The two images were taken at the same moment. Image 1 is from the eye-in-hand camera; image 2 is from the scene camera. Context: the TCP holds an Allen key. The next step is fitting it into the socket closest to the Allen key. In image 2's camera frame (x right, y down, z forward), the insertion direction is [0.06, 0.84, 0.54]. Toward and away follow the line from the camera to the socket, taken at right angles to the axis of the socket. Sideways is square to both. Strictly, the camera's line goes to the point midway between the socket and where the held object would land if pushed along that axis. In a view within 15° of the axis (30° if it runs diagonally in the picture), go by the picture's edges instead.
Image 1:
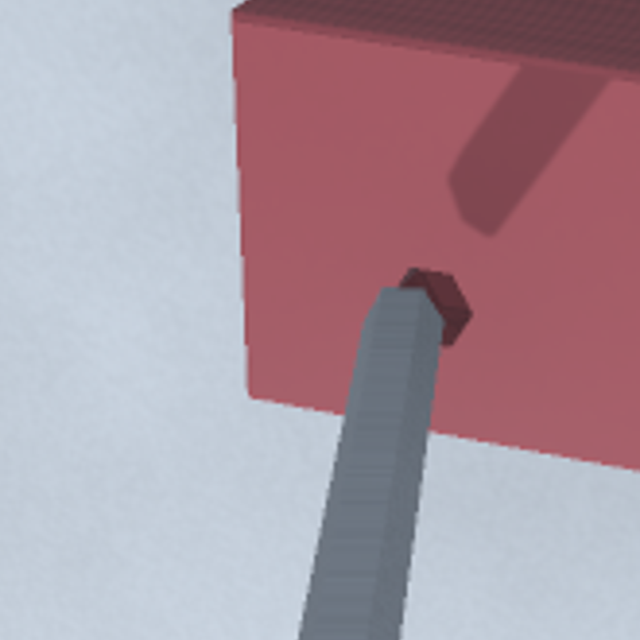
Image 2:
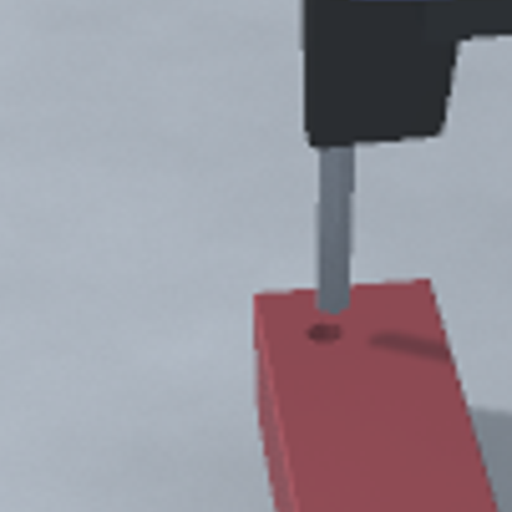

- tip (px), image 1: (404,319)
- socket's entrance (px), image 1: (430,307)
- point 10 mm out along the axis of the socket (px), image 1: (367,377)
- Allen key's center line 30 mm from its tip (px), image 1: (358,584)
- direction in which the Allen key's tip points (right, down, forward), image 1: [0.01, -0.59, 0.80]
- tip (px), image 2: (332,303)
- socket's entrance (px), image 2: (325,332)
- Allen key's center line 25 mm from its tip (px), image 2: (336,160)
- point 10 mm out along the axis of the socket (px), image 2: (323,264)
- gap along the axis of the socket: 4.2 mm
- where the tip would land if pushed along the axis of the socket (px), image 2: (333,331)
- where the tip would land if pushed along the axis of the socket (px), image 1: (429,291)
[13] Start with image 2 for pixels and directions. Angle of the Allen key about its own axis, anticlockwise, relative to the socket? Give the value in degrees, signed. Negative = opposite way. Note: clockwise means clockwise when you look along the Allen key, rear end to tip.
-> 2.7
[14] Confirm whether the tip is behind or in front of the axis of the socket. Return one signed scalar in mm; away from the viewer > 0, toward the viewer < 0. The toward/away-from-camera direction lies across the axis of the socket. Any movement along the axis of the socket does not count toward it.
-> 0.2
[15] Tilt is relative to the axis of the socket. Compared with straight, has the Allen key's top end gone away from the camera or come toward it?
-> Toward
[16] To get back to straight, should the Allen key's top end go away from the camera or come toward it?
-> Away
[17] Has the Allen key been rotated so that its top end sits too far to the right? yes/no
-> yes
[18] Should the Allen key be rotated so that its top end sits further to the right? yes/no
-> no
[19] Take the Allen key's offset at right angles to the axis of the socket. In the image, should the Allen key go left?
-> Yes
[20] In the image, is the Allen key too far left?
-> No
